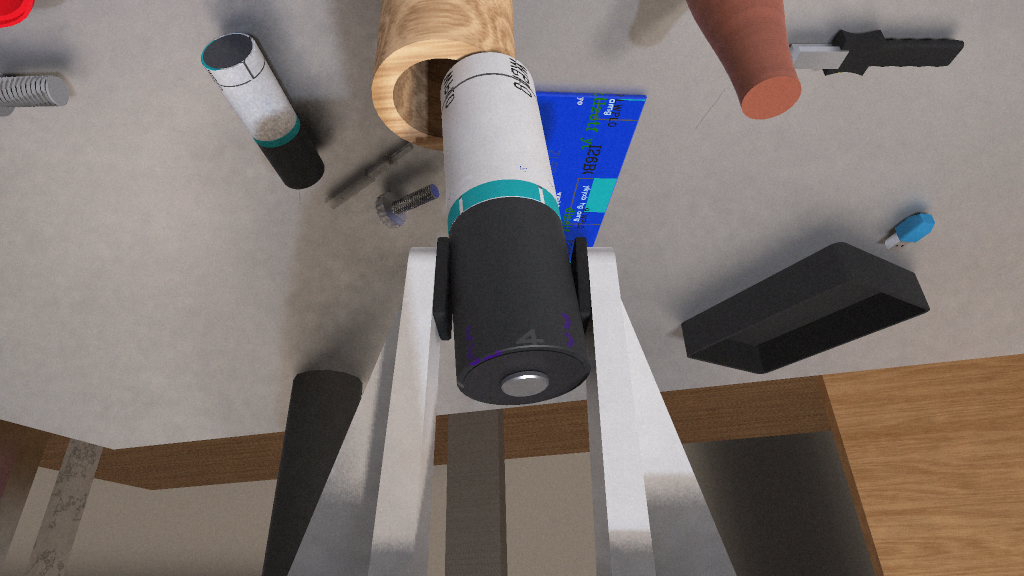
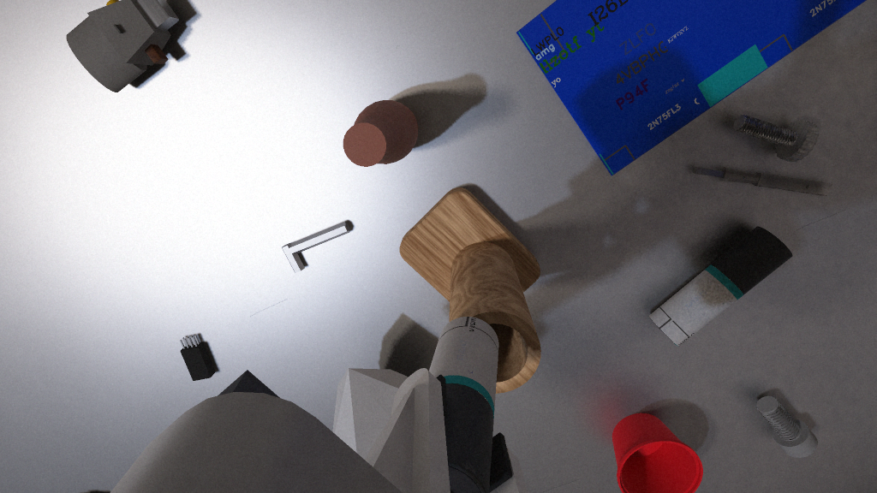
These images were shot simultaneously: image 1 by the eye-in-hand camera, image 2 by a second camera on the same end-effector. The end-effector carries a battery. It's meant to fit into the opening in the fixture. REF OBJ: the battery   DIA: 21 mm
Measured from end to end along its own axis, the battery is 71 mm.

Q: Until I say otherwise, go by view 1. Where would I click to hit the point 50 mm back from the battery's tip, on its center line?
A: [511, 275]
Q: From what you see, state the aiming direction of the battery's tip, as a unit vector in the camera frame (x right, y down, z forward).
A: [-0.11, -0.82, 0.56]
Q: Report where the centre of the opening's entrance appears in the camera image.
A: [445, 101]
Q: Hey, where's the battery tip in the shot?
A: [487, 93]
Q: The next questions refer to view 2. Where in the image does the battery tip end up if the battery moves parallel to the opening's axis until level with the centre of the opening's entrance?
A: [468, 340]
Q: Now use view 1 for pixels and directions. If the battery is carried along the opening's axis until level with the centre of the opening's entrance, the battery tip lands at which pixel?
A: [487, 87]
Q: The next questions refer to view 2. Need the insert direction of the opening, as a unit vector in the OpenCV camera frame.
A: [0.03, -0.30, 0.95]
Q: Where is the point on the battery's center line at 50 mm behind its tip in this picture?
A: [451, 438]
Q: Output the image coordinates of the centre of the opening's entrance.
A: [494, 353]
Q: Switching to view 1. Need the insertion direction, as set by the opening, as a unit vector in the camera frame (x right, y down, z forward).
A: [-0.03, -0.88, 0.48]
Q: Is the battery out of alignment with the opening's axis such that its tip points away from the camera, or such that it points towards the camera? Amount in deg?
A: Away, 5 degrees
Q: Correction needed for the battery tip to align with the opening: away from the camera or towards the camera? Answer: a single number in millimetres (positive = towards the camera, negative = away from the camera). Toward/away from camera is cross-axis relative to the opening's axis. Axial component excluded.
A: -4.4
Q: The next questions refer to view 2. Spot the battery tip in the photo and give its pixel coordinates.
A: [468, 343]
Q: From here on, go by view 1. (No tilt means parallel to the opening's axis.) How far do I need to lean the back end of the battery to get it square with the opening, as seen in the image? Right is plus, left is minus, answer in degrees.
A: -4°
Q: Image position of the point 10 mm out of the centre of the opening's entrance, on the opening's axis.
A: [444, 133]
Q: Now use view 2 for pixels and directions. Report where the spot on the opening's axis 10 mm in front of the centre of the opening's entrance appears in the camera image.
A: [496, 368]
